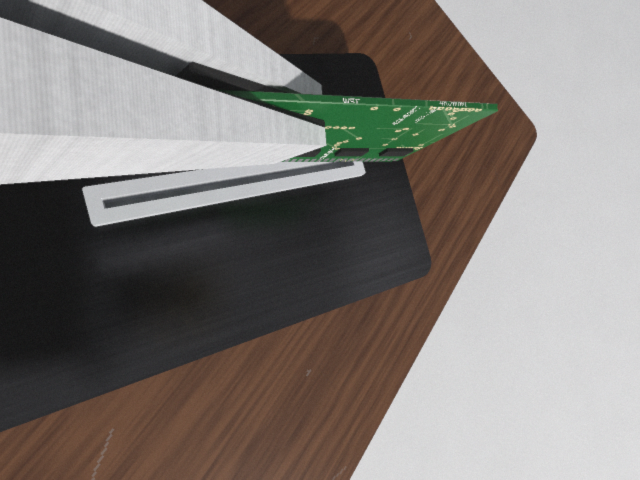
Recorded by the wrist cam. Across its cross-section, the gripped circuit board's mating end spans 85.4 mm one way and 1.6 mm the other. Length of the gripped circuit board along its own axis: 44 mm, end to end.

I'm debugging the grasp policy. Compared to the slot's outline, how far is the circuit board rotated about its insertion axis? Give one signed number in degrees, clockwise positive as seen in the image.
10°

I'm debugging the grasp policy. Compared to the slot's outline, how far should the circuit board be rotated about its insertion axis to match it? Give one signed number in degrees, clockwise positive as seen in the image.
-10°

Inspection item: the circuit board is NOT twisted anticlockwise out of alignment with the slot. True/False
True

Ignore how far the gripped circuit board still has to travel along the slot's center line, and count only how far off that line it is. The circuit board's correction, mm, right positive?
-1.8 mm

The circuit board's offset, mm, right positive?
1.8 mm

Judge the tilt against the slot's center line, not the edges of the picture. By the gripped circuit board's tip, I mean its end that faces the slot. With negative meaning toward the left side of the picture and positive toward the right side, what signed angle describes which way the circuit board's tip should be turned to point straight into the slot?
-6°

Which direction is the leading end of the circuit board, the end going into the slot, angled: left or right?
right

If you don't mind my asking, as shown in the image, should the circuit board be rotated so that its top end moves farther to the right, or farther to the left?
Its top end should move 6° farther to the right.

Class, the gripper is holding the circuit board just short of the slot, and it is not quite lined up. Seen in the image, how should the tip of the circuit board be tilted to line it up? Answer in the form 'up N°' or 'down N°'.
down 6°
